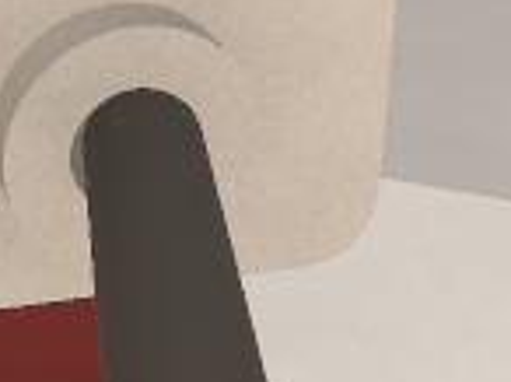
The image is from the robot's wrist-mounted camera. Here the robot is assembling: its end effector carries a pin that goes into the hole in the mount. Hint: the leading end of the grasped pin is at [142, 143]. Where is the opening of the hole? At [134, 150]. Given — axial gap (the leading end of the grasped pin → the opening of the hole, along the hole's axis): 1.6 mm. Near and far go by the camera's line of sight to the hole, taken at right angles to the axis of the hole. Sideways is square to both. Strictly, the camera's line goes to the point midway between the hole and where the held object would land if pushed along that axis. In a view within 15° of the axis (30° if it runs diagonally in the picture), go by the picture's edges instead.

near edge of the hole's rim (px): [100, 103]
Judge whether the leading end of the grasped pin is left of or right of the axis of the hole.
right
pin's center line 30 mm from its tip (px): [174, 329]
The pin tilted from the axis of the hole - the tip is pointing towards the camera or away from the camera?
away
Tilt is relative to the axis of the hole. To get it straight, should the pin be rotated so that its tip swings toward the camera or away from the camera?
Toward the camera
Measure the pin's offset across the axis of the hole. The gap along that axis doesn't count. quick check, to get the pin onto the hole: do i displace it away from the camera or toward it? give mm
away from the camera, 1.2 mm
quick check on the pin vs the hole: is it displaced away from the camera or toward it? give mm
toward the camera, 1.2 mm
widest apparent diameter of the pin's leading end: 122 px
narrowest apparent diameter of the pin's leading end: 109 px
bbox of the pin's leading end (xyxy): [82, 88, 203, 197]
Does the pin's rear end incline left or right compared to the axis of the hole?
left
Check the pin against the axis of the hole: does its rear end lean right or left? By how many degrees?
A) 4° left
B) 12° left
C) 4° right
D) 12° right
B
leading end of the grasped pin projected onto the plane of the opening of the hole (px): [137, 135]
